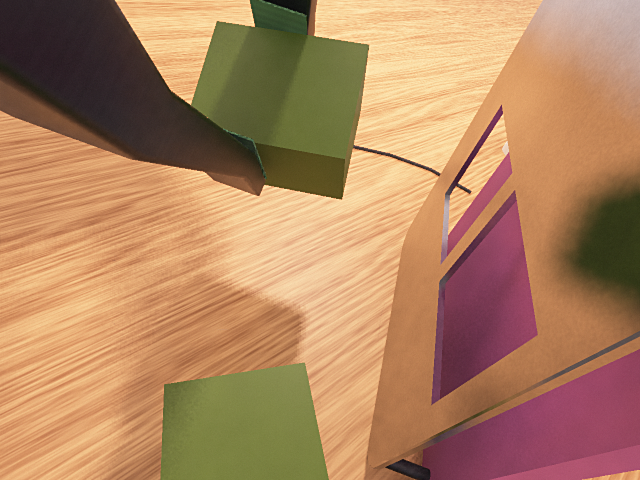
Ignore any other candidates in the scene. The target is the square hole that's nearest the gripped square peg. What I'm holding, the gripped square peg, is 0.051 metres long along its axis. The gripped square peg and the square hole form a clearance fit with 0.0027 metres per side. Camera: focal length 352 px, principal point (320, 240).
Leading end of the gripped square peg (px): (354, 131)
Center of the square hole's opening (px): (470, 185)
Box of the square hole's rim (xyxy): [440, 104, 512, 265]
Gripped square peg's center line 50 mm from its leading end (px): (222, 108)
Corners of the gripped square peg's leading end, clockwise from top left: (369, 44), (360, 112), (342, 199), (345, 159)
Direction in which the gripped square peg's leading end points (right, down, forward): [0.98, 0.20, -0.08]
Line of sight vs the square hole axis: 73 degrees
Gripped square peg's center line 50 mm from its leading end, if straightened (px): (226, 87)
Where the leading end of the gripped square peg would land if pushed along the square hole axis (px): (479, 175)
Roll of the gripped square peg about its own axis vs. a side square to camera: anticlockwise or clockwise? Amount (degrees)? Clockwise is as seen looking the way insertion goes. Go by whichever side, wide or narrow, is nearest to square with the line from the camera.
Anticlockwise, 28 degrees
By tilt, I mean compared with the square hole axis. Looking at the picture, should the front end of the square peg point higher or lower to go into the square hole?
lower
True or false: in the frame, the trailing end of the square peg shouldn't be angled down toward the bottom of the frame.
True
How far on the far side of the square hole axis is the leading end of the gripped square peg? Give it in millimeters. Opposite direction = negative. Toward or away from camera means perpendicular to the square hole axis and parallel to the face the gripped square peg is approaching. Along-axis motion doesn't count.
-5
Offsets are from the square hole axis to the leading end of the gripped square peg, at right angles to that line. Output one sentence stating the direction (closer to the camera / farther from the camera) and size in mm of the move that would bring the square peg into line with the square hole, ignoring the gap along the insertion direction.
Move it 5 mm farther from the camera.
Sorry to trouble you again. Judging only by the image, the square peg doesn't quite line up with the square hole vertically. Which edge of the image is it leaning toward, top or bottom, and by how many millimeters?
Top, 4 mm
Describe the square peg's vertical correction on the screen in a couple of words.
Move it down
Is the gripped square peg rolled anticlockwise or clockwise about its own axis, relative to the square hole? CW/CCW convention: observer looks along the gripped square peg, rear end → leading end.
Clockwise
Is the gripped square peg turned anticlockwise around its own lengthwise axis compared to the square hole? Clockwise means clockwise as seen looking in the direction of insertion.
No
